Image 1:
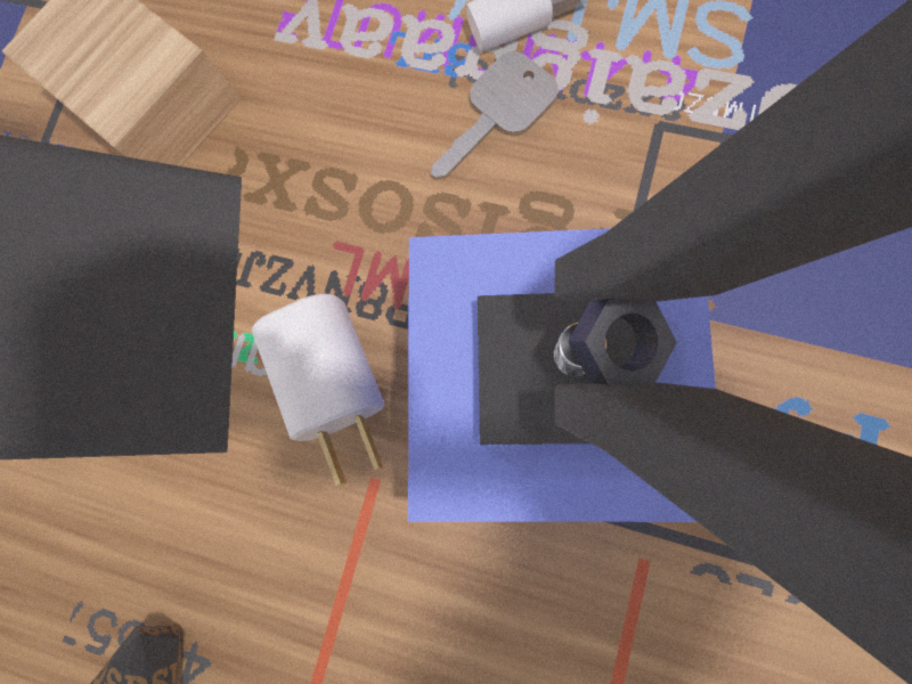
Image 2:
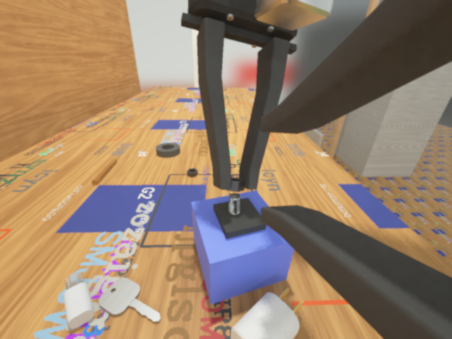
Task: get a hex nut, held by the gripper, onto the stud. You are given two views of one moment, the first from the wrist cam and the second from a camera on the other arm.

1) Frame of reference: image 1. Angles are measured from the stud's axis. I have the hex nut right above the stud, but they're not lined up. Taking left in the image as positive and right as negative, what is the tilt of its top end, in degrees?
-17°
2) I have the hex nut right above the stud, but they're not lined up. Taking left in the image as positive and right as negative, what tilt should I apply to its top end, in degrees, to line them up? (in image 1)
17°
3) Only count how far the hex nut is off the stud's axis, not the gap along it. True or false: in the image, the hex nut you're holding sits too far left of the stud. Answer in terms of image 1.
False
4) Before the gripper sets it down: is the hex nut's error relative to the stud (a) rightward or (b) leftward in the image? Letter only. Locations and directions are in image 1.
a
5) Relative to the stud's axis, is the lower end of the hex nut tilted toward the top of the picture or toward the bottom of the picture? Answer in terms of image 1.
Up
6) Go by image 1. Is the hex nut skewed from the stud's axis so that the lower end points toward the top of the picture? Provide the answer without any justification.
Yes
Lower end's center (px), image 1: (610, 341)
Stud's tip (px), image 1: (583, 344)
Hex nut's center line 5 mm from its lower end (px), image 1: (622, 341)
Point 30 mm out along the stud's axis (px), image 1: (604, 312)
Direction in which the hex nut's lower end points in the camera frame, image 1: [-0.20, 0.00, 0.98]
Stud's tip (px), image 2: (235, 196)
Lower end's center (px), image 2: (233, 189)
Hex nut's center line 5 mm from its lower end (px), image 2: (234, 183)
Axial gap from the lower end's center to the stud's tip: 0.4 cm
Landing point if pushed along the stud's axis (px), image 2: (233, 192)
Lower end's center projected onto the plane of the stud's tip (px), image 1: (608, 345)
